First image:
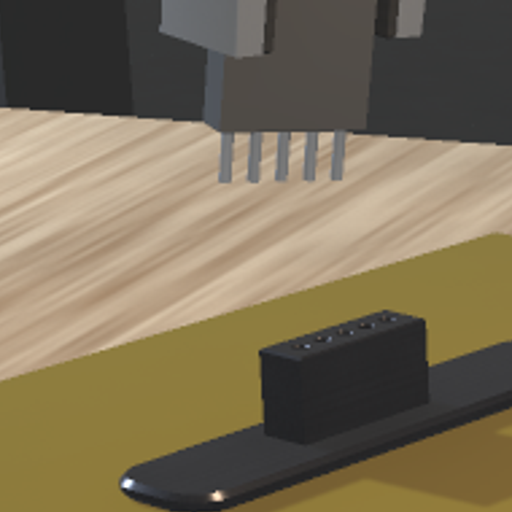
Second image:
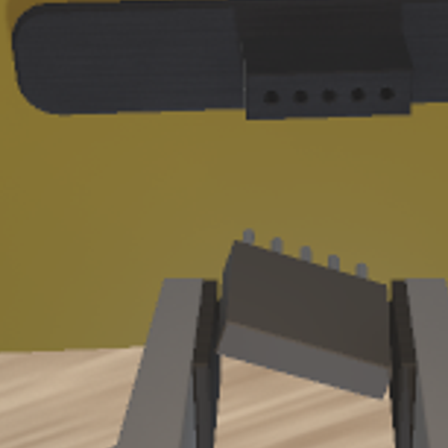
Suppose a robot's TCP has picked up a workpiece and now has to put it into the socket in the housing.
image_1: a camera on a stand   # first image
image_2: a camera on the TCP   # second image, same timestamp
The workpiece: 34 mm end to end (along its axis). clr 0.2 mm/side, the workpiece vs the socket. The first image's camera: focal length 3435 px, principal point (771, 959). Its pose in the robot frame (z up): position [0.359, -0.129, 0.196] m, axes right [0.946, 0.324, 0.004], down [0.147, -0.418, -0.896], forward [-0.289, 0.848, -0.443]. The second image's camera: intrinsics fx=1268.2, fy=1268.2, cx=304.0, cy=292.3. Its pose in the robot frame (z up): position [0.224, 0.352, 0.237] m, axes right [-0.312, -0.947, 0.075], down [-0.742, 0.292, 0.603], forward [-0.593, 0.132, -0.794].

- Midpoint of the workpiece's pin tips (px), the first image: (280, 180)
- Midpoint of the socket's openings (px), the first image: (343, 333)
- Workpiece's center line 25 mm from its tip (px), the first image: (292, 27)
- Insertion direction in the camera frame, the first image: [0.00, 0.90, 0.44]
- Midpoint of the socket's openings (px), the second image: (329, 95)
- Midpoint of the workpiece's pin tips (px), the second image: (305, 251)
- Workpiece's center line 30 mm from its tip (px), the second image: (305, 347)
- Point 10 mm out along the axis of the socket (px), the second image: (334, 124)
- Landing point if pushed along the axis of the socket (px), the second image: (296, 184)
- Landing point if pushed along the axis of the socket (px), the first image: (288, 306)
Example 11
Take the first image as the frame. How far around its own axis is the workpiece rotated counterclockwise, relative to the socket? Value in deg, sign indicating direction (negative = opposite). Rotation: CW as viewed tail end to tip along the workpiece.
-19
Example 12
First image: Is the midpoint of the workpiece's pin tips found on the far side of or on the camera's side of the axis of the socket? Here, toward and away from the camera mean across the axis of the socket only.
Far side
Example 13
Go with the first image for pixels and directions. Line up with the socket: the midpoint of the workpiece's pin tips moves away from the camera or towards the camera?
Towards
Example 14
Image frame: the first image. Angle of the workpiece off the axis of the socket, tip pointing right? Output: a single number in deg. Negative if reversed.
-8
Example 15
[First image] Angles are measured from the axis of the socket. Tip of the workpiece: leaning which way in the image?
Left
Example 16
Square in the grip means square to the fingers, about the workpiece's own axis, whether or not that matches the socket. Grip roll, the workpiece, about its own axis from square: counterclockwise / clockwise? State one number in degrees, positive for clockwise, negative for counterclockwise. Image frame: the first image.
+19
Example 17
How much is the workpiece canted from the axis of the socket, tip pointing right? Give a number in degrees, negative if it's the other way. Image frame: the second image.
+3
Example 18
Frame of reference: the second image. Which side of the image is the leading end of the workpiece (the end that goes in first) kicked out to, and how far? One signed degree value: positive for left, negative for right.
-3°
